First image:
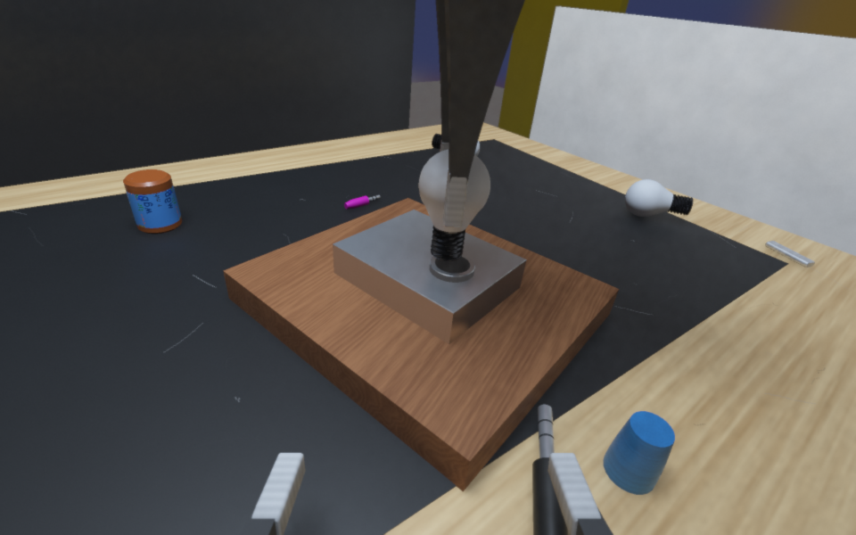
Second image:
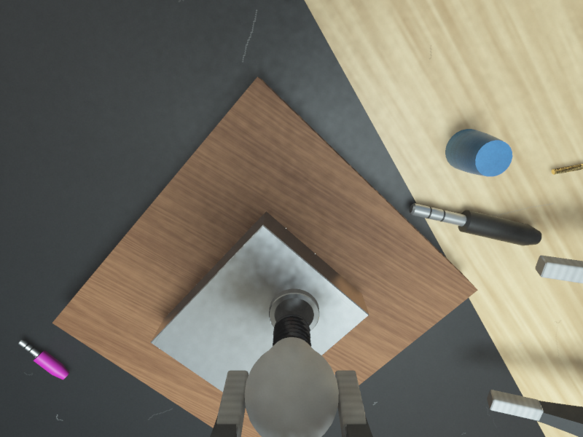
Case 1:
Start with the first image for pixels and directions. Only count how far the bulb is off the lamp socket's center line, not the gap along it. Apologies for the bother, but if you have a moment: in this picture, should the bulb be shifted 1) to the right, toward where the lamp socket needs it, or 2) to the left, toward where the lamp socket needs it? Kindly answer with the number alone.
1
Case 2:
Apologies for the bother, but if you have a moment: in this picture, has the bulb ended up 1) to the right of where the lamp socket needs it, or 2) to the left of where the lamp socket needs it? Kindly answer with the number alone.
2
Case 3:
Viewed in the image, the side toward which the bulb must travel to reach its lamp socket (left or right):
Right
